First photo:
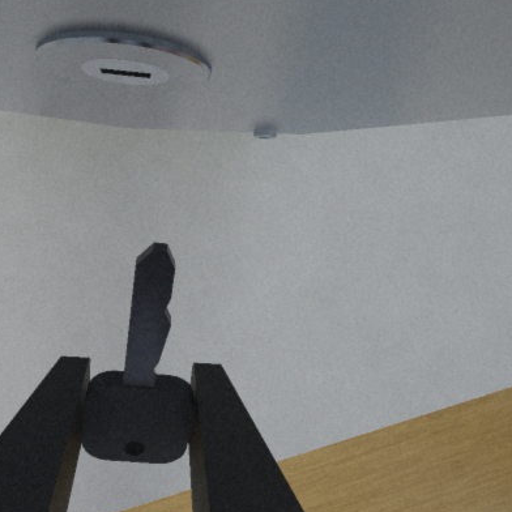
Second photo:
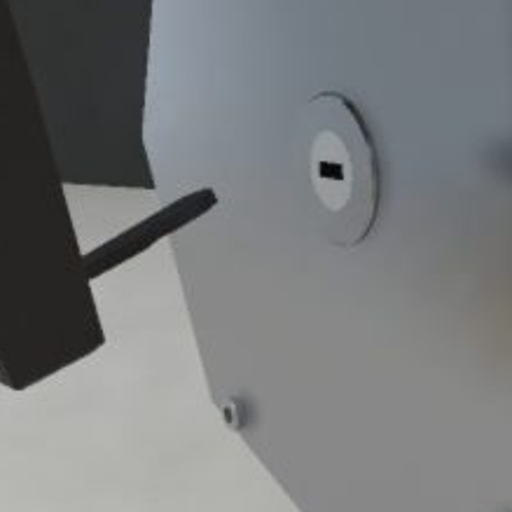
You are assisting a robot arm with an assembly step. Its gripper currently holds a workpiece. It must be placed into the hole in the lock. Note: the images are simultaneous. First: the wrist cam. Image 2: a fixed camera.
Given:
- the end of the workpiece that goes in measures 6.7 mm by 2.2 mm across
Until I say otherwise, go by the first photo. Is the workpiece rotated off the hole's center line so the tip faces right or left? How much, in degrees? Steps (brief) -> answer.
Tip at [160, 246]
30 mm back along its center line: [141, 392]
If it were straight, that would be at [145, 448]
The difference has a component of 4.9 px left
At about 6.16 px/mm, that's 4.9 / 6.16 = 0.8 mm
Its tail end leans asin(0.8 / 30) = 2° that way, so its tip points right
Answer: right, 2°
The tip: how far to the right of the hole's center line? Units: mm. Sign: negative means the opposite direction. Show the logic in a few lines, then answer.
Tip at [160, 246], hole at [125, 73]
Gap along the axis ≈ 24.9 mm
Pushed straight in, it lands at [173, 77]
Its miss has a component of 47.9 px right
Scale that way ≈ 6.89 px/mm
Offset = 47.9 / 6.89 = 7.0 mm
Answer: 7.0
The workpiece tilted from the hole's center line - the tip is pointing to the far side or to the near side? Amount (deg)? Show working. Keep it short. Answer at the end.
If it were straight, the workpiece would be seen about 100° from end-on
It's seen about 121° from end-on
Its tail end leans 121 - 100 = 21° to the far side, so its tip points to the near side
Answer: near side, 21°
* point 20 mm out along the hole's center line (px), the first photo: [115, 210]
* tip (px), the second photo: [212, 194]
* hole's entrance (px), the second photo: [331, 170]
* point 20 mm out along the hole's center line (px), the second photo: [219, 187]
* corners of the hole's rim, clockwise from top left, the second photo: [318, 160], [342, 164], [343, 180], [320, 177]
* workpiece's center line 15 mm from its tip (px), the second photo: [126, 245]
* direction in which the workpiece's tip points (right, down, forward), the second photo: [0.77, -0.50, 0.39]
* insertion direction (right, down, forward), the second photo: [0.84, -0.16, 0.52]
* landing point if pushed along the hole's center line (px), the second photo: [354, 172]
